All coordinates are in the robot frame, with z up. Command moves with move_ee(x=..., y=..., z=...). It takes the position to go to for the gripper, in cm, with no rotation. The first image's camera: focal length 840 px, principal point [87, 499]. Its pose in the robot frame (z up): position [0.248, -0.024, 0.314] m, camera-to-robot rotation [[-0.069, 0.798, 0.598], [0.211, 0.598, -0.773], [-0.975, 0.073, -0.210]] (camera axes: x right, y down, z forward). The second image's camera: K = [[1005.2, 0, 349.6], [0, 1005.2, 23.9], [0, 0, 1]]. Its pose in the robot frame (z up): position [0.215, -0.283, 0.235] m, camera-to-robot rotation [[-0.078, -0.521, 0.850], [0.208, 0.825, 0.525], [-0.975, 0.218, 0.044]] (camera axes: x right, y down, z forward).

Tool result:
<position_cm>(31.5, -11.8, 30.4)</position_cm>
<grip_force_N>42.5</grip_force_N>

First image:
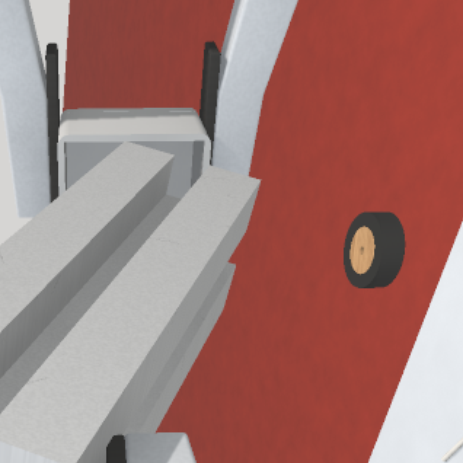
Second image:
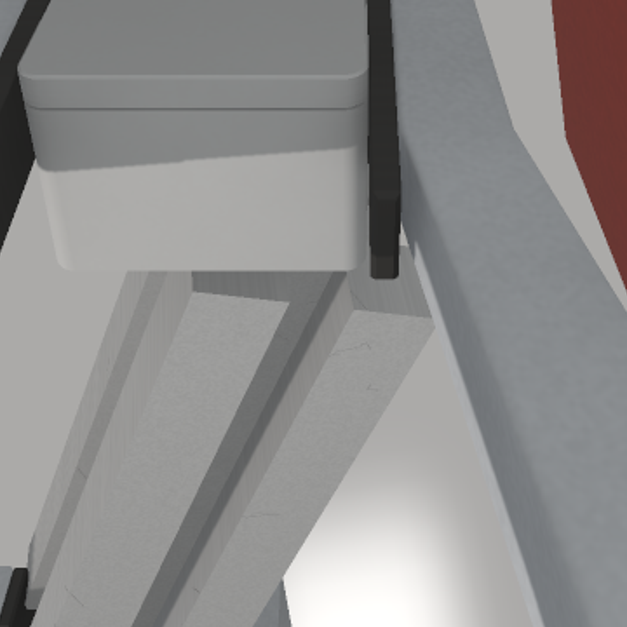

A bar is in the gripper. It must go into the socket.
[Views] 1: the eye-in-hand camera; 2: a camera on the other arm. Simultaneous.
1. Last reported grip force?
42.5 N
